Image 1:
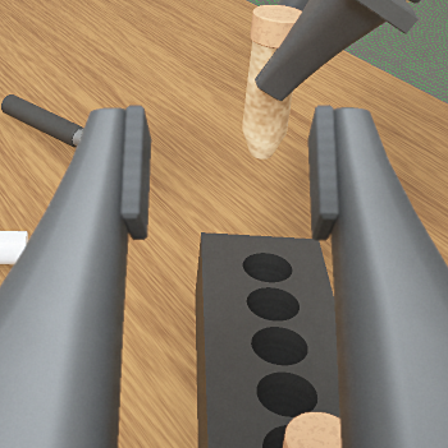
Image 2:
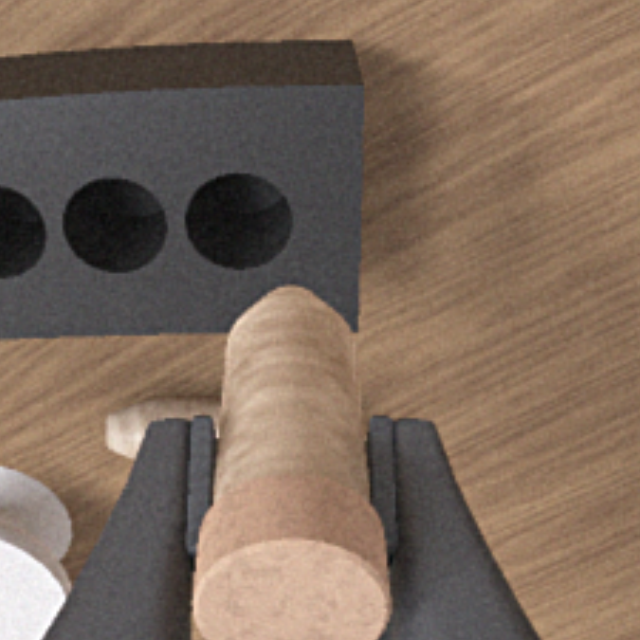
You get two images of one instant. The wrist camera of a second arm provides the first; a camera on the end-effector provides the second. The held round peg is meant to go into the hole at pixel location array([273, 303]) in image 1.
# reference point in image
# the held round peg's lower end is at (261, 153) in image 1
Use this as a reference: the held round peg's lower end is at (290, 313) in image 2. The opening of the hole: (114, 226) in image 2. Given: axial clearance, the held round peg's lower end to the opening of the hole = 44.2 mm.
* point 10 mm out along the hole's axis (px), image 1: (276, 281)
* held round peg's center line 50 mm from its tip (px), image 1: (278, 23)
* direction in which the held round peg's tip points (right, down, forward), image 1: [-0.09, 0.88, 0.46]
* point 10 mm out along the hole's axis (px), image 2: (105, 251)
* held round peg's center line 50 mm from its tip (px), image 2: (291, 584)
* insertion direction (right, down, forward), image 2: [0.02, -0.64, 0.77]
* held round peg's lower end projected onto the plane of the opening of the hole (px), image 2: (290, 185)
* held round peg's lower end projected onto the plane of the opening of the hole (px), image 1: (248, 252)

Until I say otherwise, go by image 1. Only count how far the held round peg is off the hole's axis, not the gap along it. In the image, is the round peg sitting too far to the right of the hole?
No

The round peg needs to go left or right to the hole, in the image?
Right

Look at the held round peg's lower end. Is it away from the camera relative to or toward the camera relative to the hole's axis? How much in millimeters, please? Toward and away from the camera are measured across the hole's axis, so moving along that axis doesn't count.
away, 29.9 mm

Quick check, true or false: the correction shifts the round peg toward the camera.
True

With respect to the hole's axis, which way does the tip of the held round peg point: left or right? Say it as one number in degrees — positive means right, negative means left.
0
